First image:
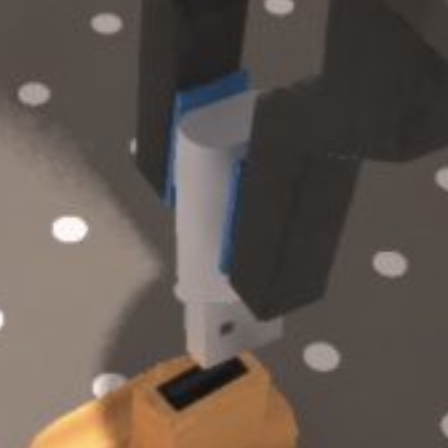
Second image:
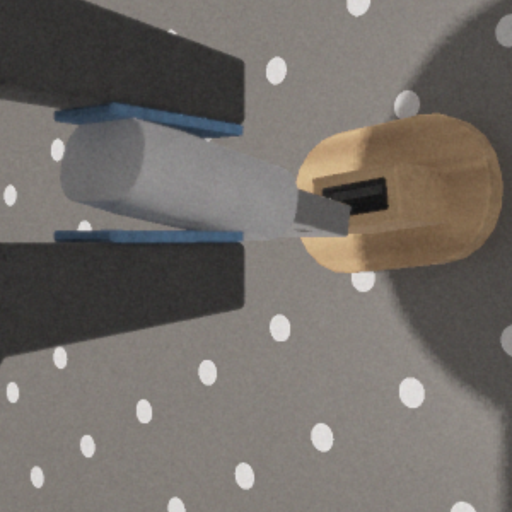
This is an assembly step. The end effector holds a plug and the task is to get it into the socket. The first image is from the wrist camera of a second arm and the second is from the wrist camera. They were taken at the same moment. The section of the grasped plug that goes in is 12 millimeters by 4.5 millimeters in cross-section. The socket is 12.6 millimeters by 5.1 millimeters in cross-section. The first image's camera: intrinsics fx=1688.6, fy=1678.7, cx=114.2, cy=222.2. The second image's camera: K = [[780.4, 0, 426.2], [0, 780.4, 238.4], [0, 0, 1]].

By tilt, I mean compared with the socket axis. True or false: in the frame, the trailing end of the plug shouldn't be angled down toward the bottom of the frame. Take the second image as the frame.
False
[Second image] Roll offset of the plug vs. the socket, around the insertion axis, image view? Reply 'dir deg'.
cw 6
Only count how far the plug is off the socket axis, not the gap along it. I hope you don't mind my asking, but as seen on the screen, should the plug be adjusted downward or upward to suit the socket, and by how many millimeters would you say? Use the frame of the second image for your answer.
Upward, 3.7 mm
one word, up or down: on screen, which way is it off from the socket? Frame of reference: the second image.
down
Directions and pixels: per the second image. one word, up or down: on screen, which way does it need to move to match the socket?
up
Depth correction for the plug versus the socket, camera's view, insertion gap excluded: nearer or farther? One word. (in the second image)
farther
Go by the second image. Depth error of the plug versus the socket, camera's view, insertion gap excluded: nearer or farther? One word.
nearer
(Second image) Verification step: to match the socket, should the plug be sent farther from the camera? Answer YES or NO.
YES
